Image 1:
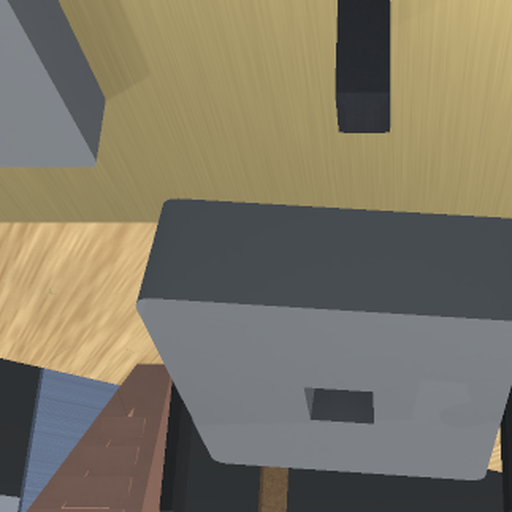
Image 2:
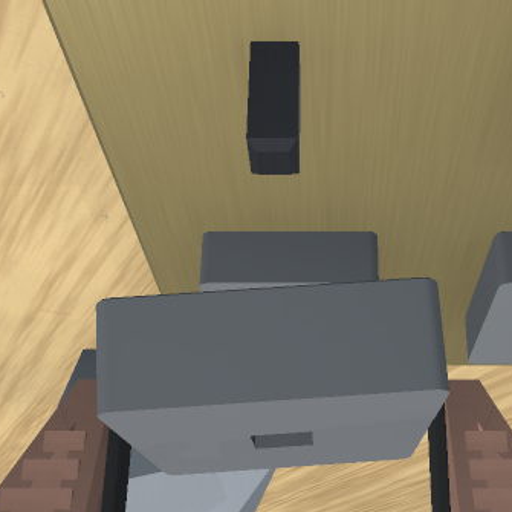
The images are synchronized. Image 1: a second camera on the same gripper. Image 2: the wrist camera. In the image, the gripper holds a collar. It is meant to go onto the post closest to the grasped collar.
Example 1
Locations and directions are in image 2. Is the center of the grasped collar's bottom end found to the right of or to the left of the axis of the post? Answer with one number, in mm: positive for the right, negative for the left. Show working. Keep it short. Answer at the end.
Leading end at (277, 346), post at (273, 163)
Gap along the axis ≈ 27.4 mm
Pushed straight on, it lands at (281, 163)
Its miss has a component of 7.9 px to the right
Scale that way ≈ 7.44 px/mm
Offset = 7.9 / 7.44 = 1.1 mm
So: 1.1
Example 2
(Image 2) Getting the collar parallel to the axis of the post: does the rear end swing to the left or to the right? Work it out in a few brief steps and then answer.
Leading end at (277, 346)
10 mm back along its center line: (282, 425)
If it were straight, that would be at (275, 422)
The difference has a component of 6.9 px to the right
At about 8.4 px/mm, that's 6.9 / 8.4 = 0.8 mm
Its rear end leans asin(0.8 / 10) = 5° that way, so its leading end points to the left
So: left
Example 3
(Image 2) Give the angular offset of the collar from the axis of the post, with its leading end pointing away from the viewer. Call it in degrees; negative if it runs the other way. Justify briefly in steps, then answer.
Leading end at (277, 346)
10 mm back along its center line: (282, 425)
If it were straight, that would be at (275, 422)
The difference has a component of 3.7 px away from the viewer
At about 3.04 px/mm, that's 3.7 / 3.04 = 1.2 mm
Its rear end leans asin(1.2 / 10) = 7° that way, so its leading end points toward the viewer
So: -7
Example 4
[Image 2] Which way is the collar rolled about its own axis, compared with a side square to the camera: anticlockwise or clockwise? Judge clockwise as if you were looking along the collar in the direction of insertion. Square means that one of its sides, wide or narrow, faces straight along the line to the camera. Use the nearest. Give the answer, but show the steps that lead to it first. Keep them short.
Across its leading end, its midline runs from (135, 356) to (417, 337)
Square to the camera, that would run from (134, 354) to (416, 339)
So it's rolled about 2° anticlockwise
So: anticlockwise
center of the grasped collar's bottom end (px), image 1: (351, 315)
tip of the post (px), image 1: (363, 120)
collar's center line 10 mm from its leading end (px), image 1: (342, 391)
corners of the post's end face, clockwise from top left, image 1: (344, 107), (380, 107), (381, 133), (347, 133)
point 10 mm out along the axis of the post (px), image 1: (362, 187)
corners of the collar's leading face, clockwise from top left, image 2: (91, 297), (439, 274), (402, 379), (165, 396)
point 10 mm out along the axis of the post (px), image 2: (271, 226)
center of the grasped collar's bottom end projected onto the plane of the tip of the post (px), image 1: (354, 120)
